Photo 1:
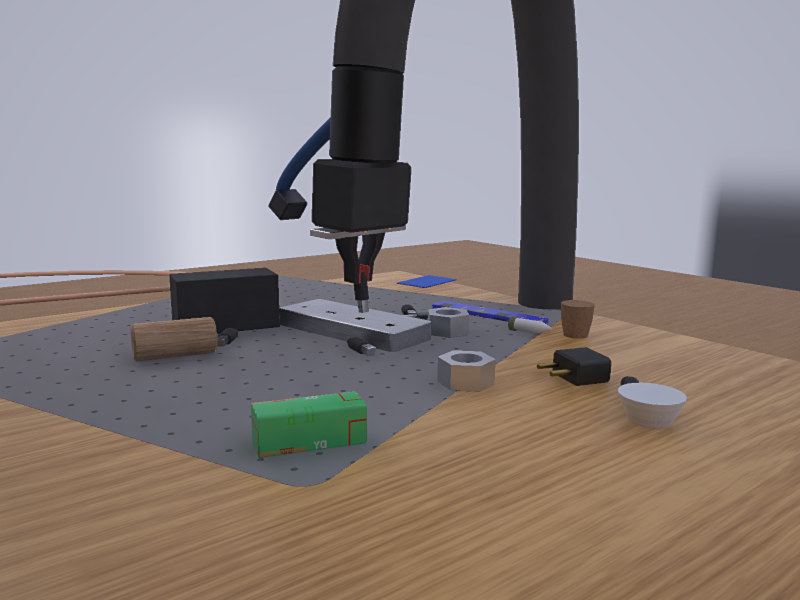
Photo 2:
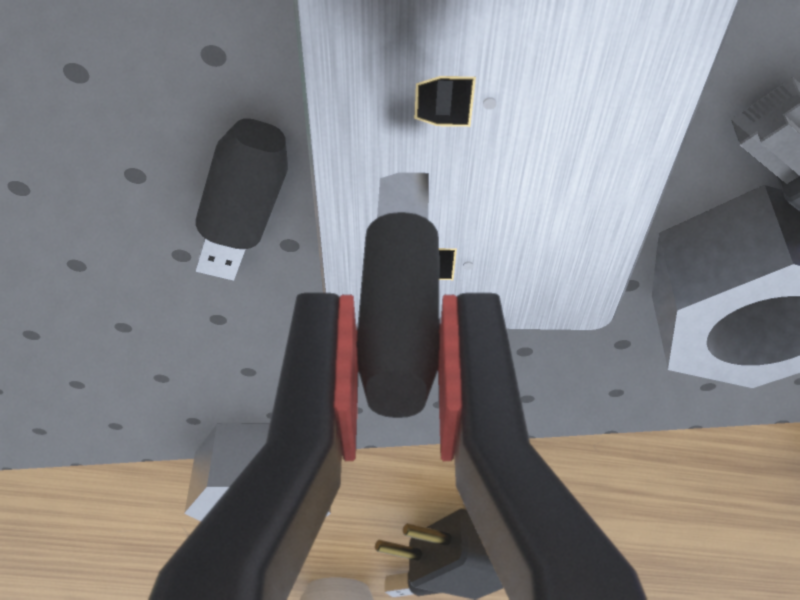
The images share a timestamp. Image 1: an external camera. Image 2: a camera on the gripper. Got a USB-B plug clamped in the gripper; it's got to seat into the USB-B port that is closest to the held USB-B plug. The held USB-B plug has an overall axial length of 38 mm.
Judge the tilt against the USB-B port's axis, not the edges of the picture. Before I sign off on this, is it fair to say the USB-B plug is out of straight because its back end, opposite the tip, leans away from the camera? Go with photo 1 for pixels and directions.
Yes

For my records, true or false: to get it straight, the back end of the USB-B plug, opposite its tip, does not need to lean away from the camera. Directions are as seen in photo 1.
True

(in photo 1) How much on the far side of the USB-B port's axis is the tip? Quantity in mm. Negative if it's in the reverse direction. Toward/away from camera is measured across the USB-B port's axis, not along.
-11

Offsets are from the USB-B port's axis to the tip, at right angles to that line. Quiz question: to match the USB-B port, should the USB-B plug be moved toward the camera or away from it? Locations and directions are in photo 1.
Away from it

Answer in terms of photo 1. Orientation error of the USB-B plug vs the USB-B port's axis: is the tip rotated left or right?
Right

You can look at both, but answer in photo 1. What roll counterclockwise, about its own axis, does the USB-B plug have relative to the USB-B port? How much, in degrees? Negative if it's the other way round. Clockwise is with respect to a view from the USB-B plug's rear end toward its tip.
+1

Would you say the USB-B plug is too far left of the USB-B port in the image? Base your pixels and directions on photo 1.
No

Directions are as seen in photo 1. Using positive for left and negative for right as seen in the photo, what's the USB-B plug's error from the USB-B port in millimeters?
-4 mm
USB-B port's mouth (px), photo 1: (359, 318)
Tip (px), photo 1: (363, 312)
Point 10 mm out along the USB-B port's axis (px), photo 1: (359, 308)
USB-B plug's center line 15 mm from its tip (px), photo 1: (361, 296)
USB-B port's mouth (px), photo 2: (444, 101)
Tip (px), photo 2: (404, 192)
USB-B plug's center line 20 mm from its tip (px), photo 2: (400, 286)
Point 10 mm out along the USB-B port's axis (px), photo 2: (445, 148)
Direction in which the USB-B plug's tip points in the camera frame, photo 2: [0.03, -0.73, 0.68]
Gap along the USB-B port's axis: 9 mm
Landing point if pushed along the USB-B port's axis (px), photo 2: (404, 152)
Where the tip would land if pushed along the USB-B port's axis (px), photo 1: (363, 321)
